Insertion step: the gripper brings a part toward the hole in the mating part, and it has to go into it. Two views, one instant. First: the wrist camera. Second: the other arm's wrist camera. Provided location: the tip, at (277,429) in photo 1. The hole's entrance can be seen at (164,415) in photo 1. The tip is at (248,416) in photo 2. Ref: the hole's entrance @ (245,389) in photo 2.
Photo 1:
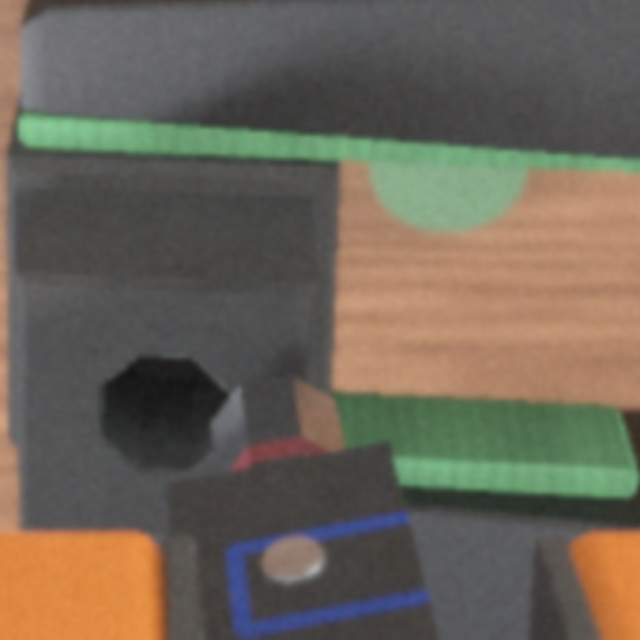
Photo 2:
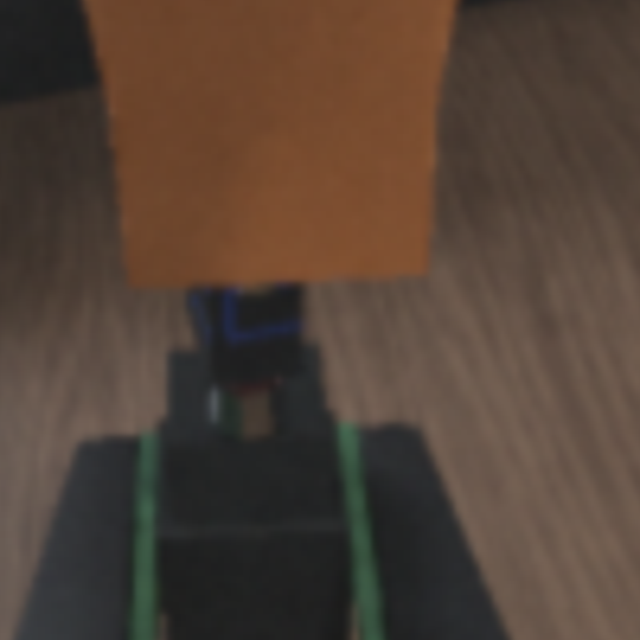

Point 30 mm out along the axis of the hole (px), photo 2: (230,93)
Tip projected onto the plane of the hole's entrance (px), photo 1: (276,417)
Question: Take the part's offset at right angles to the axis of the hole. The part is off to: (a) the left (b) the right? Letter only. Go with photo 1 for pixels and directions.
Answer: b
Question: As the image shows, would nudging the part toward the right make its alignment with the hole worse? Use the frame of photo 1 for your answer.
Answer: Yes
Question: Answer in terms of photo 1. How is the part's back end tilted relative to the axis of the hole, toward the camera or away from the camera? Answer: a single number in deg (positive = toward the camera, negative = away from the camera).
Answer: 0
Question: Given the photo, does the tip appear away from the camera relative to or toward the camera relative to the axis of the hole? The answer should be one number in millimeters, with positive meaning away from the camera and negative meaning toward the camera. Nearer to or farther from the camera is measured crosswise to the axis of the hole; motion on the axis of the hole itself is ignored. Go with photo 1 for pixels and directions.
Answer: -0.1
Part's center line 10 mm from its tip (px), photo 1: (299,568)
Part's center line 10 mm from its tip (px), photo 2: (244,327)
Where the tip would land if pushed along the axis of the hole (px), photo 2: (249,425)
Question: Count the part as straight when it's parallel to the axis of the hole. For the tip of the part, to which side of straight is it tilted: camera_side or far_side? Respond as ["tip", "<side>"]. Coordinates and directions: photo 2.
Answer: ["tip", "far_side"]
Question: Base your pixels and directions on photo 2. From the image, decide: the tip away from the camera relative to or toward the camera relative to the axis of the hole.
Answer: Toward
